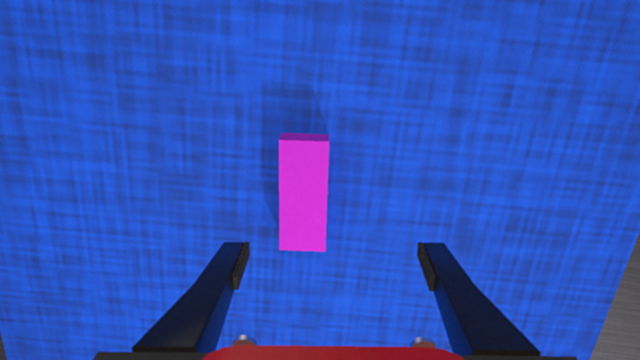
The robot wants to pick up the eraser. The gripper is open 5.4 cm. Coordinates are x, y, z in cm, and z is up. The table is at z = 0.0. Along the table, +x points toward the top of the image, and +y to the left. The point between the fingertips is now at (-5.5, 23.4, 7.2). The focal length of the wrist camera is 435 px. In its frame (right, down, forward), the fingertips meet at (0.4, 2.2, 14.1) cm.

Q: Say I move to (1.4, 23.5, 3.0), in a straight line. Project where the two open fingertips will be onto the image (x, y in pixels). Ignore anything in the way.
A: (257, 20) and (409, 18)

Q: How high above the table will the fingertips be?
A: 3.0 cm

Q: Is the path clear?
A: Yes.

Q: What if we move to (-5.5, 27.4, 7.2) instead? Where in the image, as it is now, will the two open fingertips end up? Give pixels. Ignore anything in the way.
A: (127, 246) and (292, 246)

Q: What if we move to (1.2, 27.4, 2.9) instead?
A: (149, 25) and (298, 23)

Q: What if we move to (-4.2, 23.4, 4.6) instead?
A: (260, 181) and (407, 181)

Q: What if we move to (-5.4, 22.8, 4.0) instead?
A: (280, 205) and (419, 205)

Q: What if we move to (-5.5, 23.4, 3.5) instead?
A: (266, 201) and (400, 201)

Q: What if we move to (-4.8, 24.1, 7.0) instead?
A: (227, 226) and (395, 226)

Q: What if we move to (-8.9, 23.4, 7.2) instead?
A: (255, 332) and (409, 333)

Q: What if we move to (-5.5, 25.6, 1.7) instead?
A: (222, 185) and (345, 184)
